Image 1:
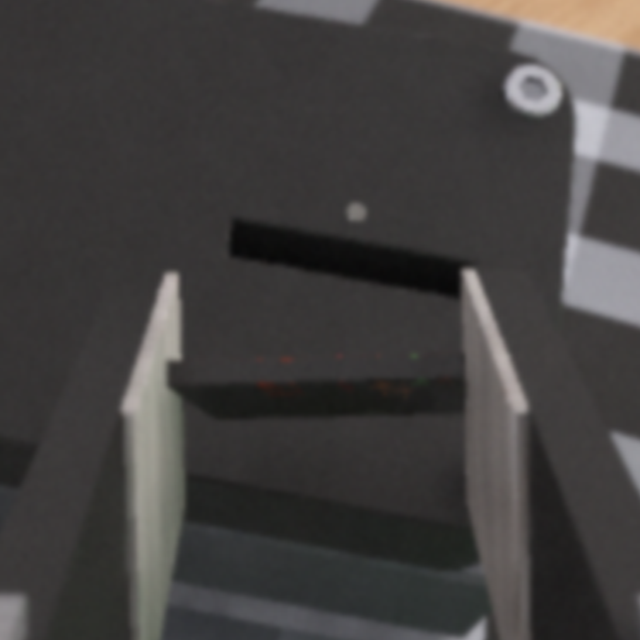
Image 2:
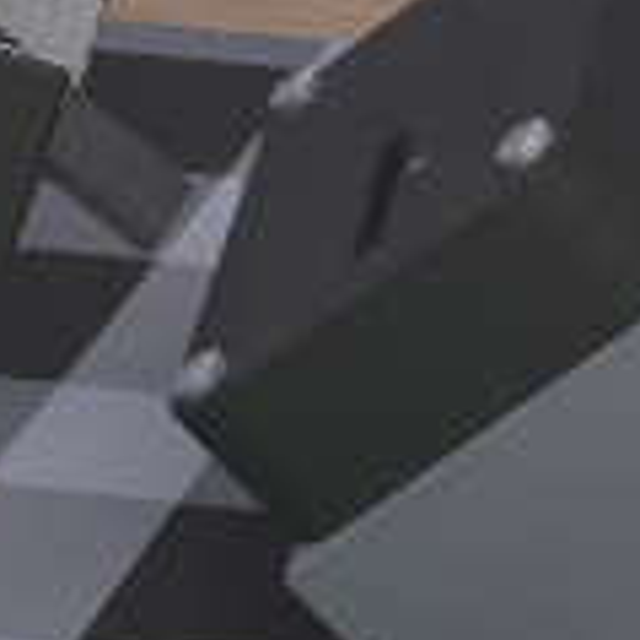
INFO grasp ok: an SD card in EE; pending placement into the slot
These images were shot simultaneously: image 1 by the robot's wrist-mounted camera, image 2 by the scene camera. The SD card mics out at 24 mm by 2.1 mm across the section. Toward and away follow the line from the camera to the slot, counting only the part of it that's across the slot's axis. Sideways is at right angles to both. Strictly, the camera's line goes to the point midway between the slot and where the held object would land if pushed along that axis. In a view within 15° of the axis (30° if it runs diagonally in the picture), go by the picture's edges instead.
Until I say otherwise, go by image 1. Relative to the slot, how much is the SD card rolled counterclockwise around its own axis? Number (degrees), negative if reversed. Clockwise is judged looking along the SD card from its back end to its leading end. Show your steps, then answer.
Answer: Across its leading end, its midline runs from x=216, y=408 to x=466, y=403
Matched to the slot, that would run from x=217, y=386 to x=465, y=426
So it's rolled about 10° counterclockwise
So: 10
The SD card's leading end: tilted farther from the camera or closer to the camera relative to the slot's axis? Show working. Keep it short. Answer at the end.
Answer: Leading end at x=340, y=405
30 mm back along its center line: x=315, y=372
If it were straight, that would be at x=377, y=306
The difference has a component of 79.4 px closer to the camera
At about 11.92 px/mm, that's 79.4 / 11.92 = 6.7 mm
Its back end leans asin(6.7 / 30) = 13° that way, so its leading end points farther from the camera
So: Farther
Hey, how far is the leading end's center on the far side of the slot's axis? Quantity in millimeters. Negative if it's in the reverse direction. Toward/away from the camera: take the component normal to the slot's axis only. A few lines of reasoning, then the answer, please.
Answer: Image 1: leading end at x=340, y=405, slot at x=349, y=259
Image 2: leading end at x=170, y=220, slot at x=380, y=194
Let g be the gap along the axis, d the offset away from image 1's camera, and s the offset to the right in image 1
s ≈ 3.8 mm
In image 1 it looks -13.5 mm out along the axis: 0.35 g + 0.94 d - 0.03 s = -13.5
In image 2 it looks 12.4 mm out along the axis: 0.96 g - 0.15 d - 0.23 s = 12.4
Solving: g = 11.0 mm, d = -18.3 mm
So: -18.3
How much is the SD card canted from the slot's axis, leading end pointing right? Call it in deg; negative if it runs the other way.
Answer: 6
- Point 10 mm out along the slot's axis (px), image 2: x=315, y=125
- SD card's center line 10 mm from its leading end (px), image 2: x=94, y=158
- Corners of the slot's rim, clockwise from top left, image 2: x=382, y=148, x=412, y=126, x=378, y=242, x=346, y=264
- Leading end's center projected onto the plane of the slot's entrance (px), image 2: x=241, y=293
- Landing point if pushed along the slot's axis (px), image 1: x=329, y=434
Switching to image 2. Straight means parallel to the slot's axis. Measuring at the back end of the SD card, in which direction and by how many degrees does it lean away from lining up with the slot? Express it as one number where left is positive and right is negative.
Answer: +7°
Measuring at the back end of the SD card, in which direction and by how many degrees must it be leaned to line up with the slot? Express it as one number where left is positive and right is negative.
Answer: -7°
